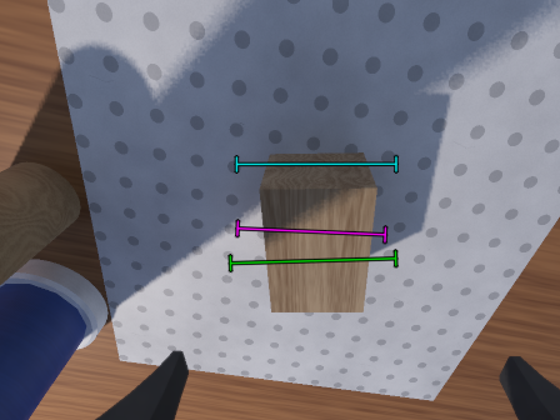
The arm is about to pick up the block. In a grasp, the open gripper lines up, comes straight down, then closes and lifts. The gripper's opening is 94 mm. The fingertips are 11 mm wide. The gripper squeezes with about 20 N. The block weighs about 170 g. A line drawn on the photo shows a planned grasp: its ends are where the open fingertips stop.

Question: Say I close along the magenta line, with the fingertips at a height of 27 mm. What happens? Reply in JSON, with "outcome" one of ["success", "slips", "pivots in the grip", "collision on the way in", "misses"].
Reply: {"outcome": "success"}
